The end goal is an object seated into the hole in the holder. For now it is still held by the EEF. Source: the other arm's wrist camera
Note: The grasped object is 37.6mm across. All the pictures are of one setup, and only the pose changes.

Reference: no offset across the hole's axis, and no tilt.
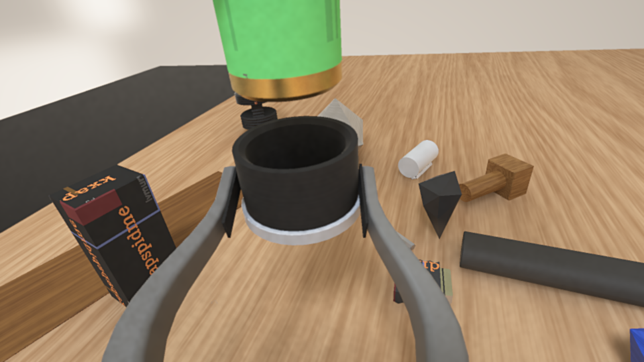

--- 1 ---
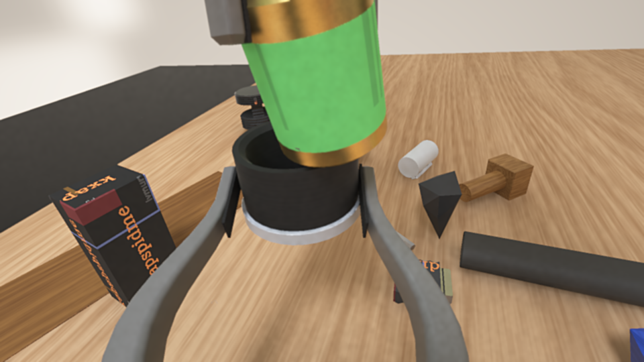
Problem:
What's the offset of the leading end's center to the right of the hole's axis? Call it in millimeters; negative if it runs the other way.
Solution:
14.2

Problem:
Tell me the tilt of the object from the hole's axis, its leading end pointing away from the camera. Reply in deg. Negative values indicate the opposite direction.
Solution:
9

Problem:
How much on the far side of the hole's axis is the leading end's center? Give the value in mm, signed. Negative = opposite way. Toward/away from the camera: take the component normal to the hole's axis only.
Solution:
-8.6
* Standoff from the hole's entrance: 4.5 mm

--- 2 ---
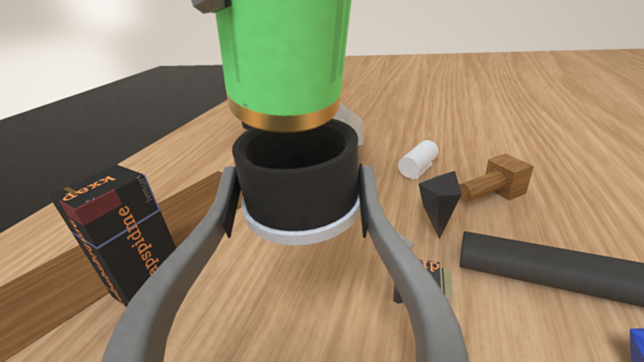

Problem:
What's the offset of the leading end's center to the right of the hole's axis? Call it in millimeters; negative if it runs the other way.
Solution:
-2.1

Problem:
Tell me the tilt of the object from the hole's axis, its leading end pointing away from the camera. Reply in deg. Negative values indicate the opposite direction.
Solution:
10

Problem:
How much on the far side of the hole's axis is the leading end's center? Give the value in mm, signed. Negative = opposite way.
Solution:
-3.1
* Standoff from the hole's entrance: 15.0 mm

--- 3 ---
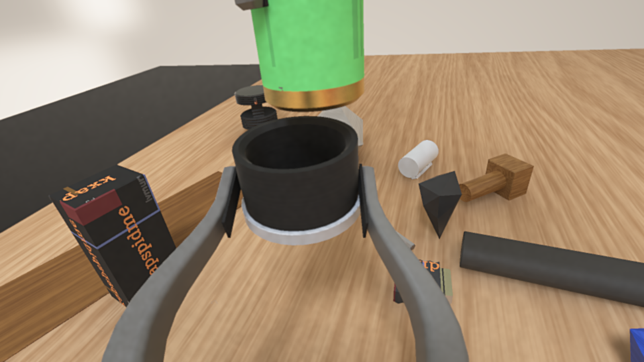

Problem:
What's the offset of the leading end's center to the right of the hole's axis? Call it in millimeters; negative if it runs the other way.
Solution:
9.2

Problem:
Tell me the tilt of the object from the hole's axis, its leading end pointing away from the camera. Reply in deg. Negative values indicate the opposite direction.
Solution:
-4

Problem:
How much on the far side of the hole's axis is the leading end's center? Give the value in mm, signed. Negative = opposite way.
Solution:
8.7
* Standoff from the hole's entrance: 12.4 mm

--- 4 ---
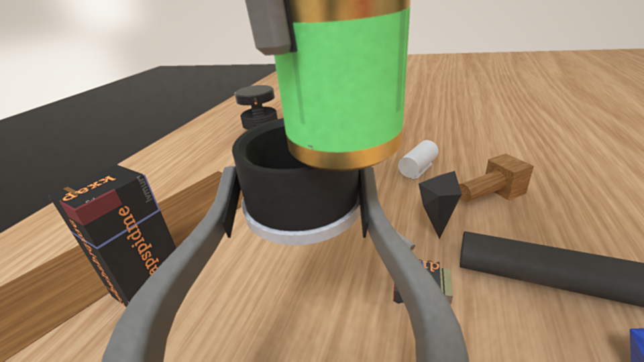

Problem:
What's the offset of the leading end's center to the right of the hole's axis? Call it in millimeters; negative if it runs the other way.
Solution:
17.4

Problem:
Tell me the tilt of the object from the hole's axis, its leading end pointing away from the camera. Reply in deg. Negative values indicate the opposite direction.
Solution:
1

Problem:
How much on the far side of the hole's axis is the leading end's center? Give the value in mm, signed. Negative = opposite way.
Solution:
-14.6
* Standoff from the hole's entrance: 3.8 mm

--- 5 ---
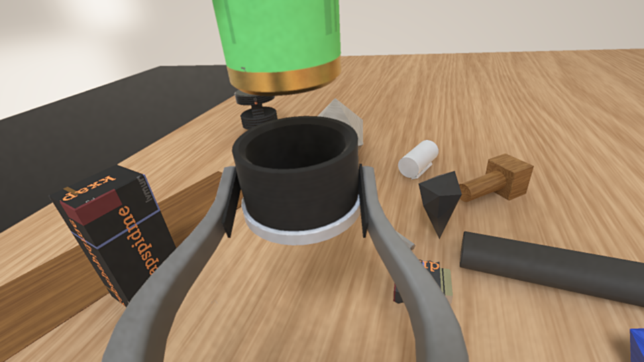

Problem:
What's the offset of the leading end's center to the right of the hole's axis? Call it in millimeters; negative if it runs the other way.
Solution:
-0.2

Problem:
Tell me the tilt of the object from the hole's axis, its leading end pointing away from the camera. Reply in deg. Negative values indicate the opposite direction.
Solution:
0

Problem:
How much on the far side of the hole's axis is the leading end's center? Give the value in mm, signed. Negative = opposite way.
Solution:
0.3
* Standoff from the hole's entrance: 22.9 mm

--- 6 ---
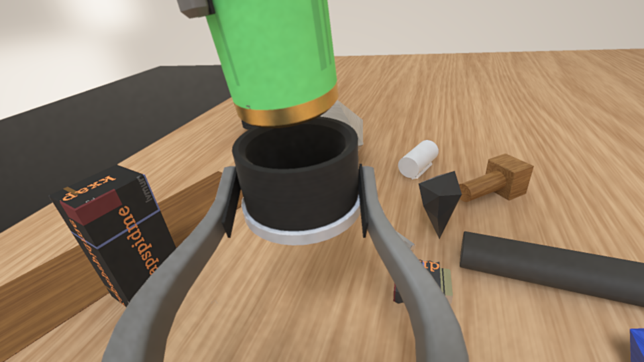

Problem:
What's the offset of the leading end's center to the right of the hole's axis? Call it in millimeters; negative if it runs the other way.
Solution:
-0.7

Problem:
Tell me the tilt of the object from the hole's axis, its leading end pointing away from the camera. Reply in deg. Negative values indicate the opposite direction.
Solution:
3

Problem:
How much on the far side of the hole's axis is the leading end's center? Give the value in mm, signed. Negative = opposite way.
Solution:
3.9
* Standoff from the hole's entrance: 12.2 mm

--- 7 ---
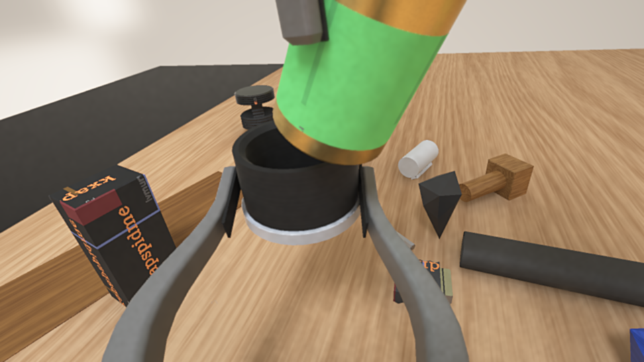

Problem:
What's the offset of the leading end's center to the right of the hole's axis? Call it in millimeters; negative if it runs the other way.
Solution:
12.0

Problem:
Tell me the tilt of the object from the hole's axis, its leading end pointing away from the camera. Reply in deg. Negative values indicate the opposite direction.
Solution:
13

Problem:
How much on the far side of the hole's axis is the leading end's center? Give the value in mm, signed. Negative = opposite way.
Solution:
-14.6
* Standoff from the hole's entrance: 9.7 mm
